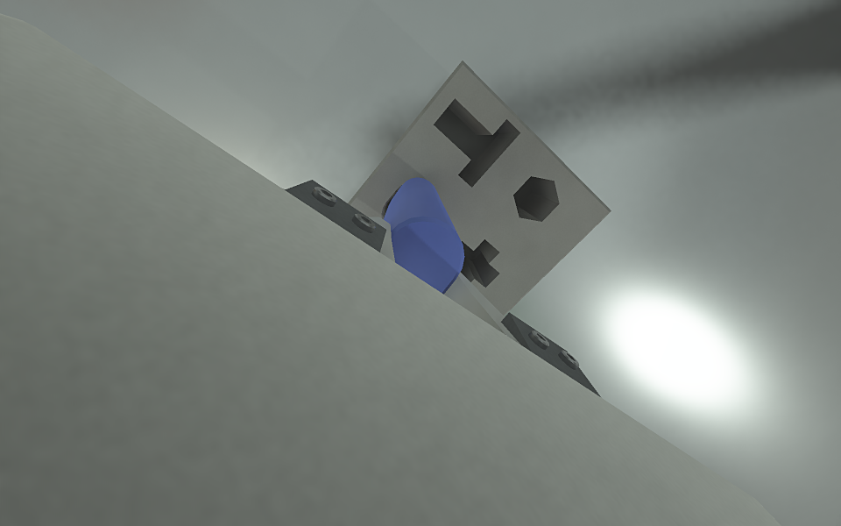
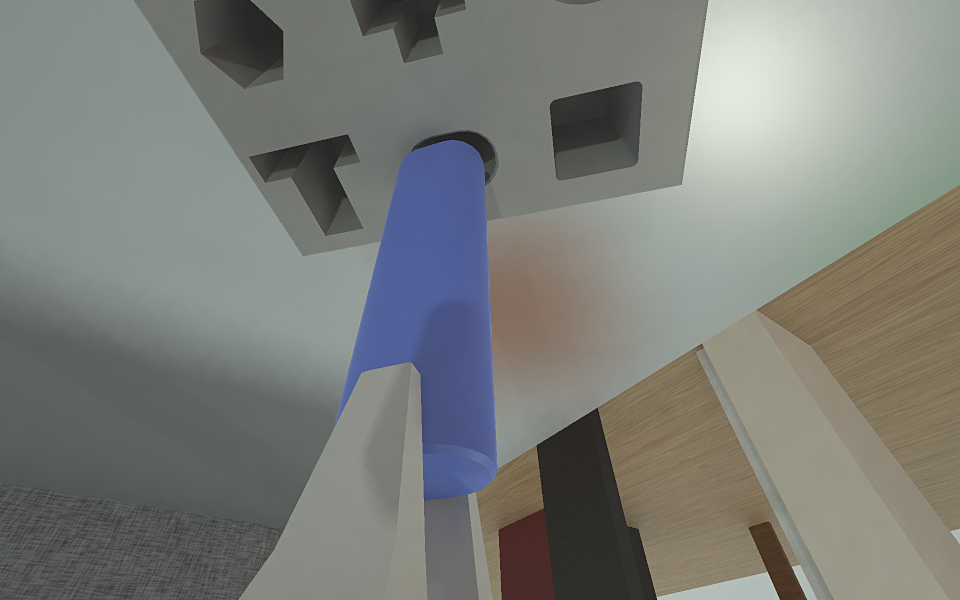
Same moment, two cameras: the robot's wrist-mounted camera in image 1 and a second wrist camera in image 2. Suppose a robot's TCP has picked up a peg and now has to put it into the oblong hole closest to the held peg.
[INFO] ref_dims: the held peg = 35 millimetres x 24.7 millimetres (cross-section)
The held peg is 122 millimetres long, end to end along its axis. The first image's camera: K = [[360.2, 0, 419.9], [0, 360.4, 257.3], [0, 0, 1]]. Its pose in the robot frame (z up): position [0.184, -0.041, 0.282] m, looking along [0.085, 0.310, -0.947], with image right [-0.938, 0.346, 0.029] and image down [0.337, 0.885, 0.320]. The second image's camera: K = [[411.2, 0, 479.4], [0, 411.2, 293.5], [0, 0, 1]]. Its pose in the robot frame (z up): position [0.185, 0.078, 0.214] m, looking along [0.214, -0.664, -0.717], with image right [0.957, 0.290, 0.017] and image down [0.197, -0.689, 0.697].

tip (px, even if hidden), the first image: [412, 204]
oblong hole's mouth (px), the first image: [408, 209]
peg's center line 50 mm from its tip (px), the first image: [412, 221]
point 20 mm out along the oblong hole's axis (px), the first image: [408, 216]
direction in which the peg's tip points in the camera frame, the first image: [-0.02, -0.31, 0.95]
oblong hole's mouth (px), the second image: [453, 165]
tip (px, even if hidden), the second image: [441, 171]
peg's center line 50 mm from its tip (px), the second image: [433, 249]
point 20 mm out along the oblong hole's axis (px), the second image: [451, 190]
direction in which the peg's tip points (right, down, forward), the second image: [-0.01, -0.71, 0.70]
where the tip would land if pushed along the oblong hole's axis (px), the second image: [442, 168]
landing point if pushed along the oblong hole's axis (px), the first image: [412, 203]
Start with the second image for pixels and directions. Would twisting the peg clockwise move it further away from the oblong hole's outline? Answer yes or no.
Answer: No
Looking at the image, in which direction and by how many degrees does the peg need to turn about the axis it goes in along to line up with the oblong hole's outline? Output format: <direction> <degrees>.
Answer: clockwise 4.7
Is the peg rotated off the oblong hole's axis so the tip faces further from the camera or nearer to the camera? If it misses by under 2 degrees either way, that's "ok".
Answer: ok
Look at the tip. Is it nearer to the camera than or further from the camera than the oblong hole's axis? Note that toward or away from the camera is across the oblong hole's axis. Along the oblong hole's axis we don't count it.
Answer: further
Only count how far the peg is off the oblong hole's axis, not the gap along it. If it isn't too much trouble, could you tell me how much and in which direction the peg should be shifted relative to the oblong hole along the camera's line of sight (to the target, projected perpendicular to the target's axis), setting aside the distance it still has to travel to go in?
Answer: 1.9 mm toward the camera
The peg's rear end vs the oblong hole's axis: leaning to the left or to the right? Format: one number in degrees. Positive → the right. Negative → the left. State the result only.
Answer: -0.1
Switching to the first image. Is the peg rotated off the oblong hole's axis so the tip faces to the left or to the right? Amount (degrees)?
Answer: right, 0.5 degrees
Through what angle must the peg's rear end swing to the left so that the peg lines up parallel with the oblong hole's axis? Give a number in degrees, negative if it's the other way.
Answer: -0.5
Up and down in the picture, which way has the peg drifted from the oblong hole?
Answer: Up
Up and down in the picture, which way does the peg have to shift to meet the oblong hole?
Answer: Down
